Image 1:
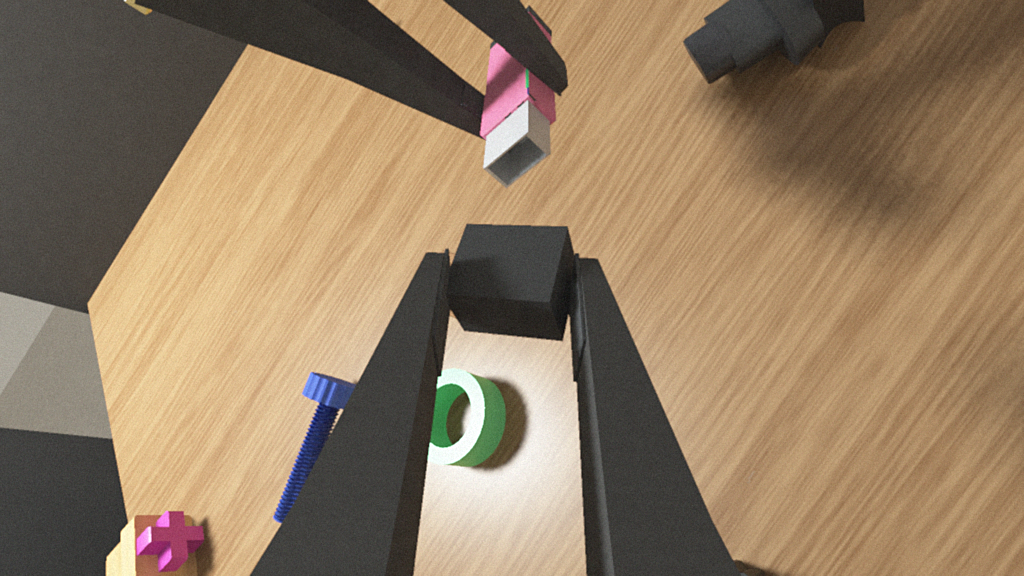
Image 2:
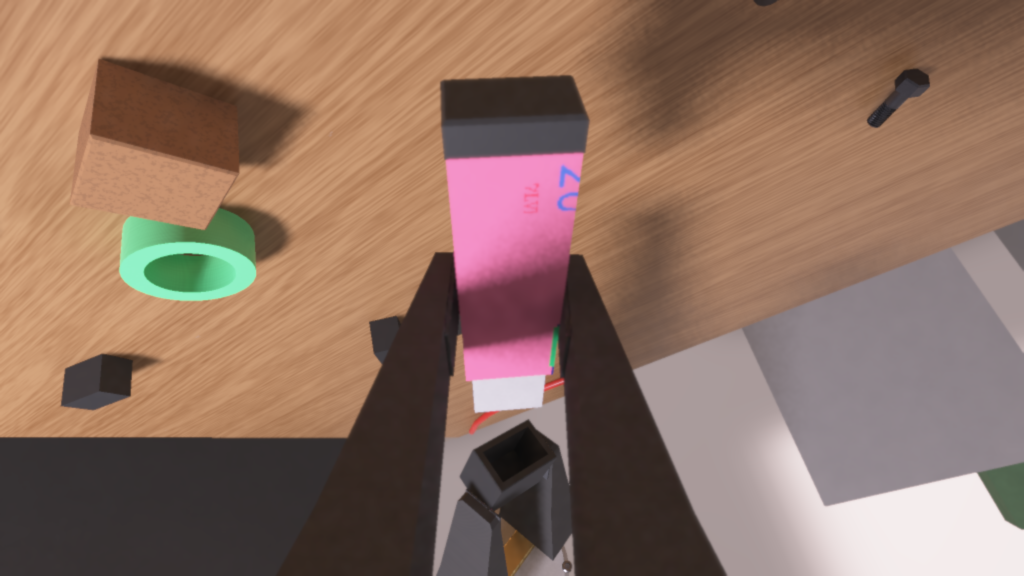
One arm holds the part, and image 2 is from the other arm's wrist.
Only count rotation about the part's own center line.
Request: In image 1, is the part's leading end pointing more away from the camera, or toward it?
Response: Away

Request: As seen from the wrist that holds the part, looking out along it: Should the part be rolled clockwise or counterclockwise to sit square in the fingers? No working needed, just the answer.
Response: Clockwise
